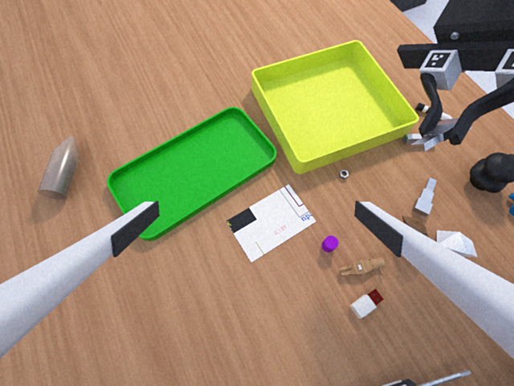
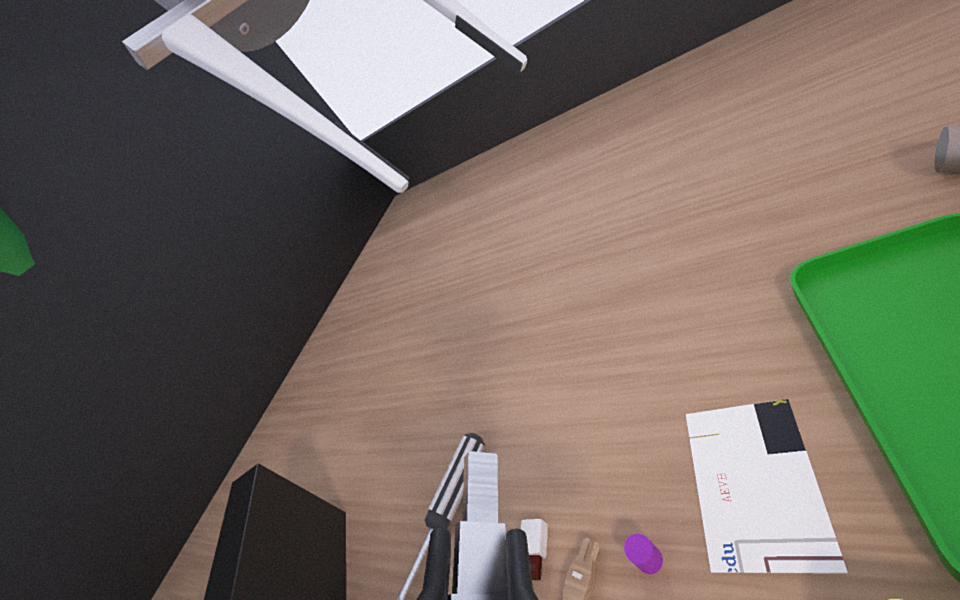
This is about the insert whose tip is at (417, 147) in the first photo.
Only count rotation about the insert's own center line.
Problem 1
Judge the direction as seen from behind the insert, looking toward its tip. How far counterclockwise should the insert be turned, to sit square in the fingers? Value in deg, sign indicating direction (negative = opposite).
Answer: +17.1
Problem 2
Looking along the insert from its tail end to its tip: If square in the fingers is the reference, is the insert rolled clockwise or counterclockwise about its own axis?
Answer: Clockwise
